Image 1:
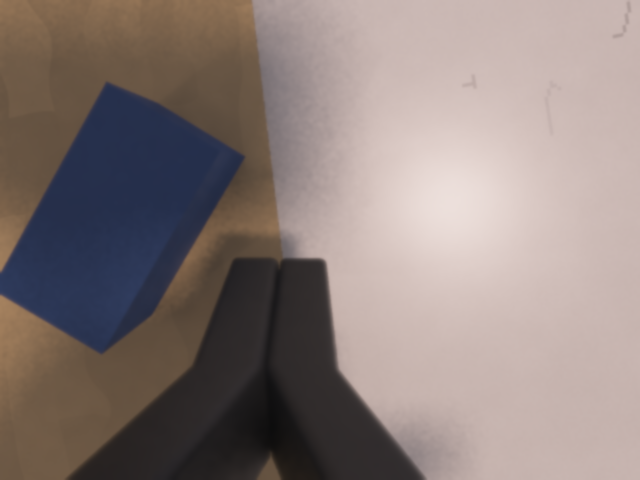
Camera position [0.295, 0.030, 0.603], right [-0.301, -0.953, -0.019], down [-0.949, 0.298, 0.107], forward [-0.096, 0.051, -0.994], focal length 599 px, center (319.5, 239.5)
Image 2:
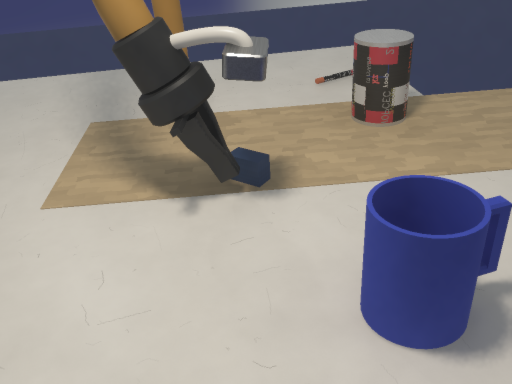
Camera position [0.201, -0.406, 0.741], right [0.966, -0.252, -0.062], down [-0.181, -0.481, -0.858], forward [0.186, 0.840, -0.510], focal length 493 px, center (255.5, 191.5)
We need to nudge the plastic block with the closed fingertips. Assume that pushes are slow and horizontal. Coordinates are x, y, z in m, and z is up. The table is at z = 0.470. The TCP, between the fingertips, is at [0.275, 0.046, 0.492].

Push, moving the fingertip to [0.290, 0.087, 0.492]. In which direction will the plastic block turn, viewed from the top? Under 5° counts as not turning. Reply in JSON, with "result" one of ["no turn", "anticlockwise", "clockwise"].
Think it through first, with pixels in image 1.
The push goes from [281, 306] to [56, 292].
In image 1, it goes mostly left.
The center of mass is at [132, 215]. Projected to the push's height, it's at [121, 217].
The push's line passes below the center of mass.
Pushing left, below the center of mass, turns it clockwise.
Answer: {"result": "clockwise"}
